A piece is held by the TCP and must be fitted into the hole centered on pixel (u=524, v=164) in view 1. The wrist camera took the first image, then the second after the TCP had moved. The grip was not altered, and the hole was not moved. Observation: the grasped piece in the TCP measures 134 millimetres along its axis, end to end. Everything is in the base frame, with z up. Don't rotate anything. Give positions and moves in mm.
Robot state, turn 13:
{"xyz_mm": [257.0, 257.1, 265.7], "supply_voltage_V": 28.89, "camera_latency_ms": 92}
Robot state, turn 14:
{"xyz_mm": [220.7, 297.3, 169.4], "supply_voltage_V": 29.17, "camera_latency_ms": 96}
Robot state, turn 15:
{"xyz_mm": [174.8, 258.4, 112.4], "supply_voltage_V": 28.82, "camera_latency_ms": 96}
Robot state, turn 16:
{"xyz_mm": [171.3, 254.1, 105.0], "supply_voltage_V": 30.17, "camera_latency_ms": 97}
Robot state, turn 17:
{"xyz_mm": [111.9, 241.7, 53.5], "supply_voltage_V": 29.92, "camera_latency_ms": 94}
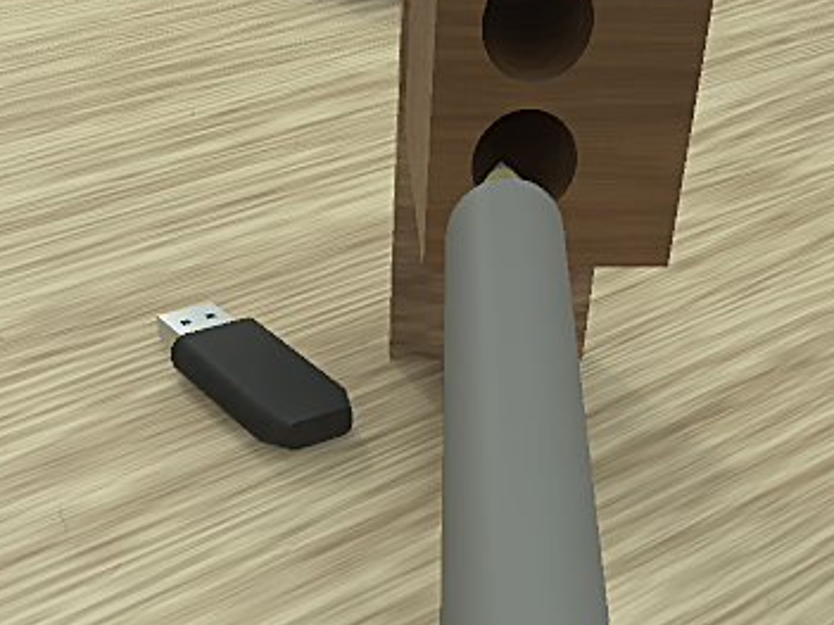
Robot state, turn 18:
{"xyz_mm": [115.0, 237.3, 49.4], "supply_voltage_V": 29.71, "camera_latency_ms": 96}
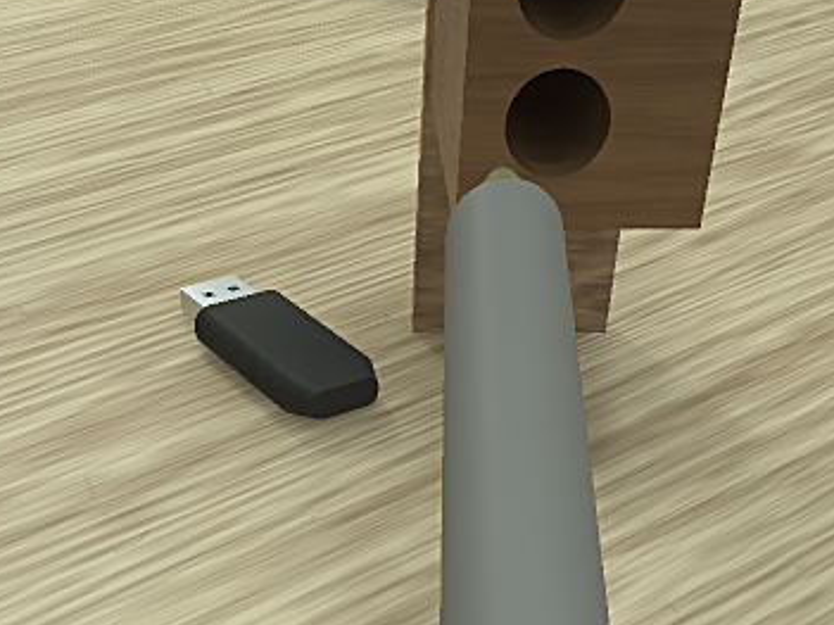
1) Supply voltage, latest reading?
29.71 V
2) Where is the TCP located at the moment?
[115.0, 237.3, 49.4]
